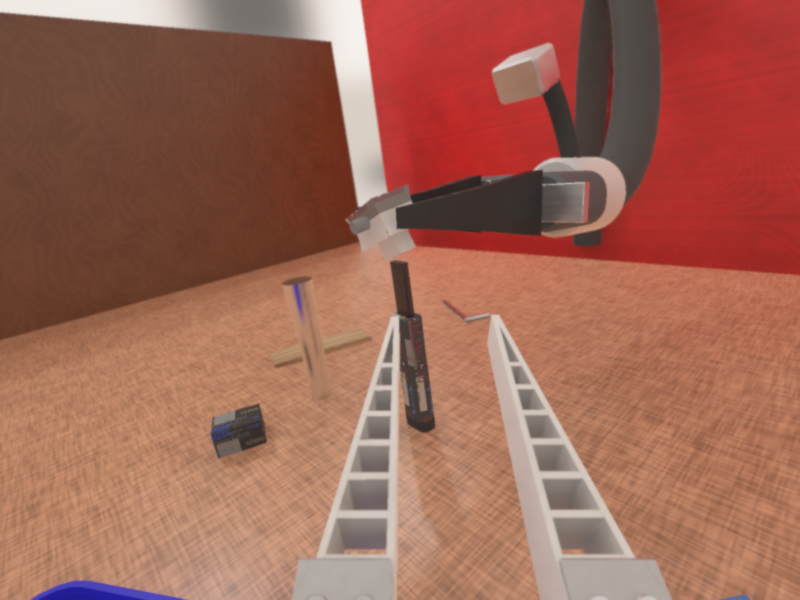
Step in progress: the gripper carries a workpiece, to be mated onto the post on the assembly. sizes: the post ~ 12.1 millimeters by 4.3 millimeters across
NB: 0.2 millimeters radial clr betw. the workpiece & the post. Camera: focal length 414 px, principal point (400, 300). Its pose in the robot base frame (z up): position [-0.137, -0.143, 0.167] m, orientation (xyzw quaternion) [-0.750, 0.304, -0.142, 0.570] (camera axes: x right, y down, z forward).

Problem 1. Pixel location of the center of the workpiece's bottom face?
(401, 254)
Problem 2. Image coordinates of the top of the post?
(398, 261)
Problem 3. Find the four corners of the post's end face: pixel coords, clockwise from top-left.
(388, 261), (394, 259), (408, 261), (402, 263)
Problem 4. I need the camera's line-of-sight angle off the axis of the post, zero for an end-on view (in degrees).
77 deg
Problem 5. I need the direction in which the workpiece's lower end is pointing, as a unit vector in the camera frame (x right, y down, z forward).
[0.44, 0.89, 0.09]
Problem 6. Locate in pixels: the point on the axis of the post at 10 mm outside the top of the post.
(396, 243)
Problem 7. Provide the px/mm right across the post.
1.8
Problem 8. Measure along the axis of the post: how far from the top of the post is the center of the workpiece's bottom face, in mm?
3.7 mm
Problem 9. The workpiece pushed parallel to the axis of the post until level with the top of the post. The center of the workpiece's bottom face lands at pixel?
(401, 260)
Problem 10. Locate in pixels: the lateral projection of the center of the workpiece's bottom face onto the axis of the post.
(397, 255)
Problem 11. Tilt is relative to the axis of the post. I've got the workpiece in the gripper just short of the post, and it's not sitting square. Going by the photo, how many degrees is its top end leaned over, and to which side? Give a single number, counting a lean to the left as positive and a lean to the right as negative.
18°
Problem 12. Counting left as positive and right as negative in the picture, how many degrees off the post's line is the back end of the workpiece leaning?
18°
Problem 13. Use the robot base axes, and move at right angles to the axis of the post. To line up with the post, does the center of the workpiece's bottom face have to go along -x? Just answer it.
Yes
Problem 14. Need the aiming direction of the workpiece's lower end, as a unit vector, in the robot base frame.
[0.13, -0.35, -0.93]
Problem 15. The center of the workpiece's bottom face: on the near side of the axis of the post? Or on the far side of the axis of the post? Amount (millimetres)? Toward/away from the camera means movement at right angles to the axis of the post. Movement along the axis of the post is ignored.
Hard to tell from this view: somewhere between 8.0 mm to the near side and 3.0 mm to the far side. I'd look again from closer, or from another side.
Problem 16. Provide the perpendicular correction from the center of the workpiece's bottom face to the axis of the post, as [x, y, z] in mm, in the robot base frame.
[-2.3, 0.1, 0.0]
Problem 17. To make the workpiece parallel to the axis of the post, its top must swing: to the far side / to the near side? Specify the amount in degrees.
Near side, 12 deg
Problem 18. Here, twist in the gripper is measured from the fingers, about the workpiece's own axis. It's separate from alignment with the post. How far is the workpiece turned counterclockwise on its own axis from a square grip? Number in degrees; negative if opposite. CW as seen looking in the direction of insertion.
1
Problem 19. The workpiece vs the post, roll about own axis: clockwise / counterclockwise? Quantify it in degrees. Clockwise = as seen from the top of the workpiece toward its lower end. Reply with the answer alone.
Clockwise, 1 deg
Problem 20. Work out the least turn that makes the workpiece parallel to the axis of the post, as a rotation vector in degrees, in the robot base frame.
[21, 8, 0]
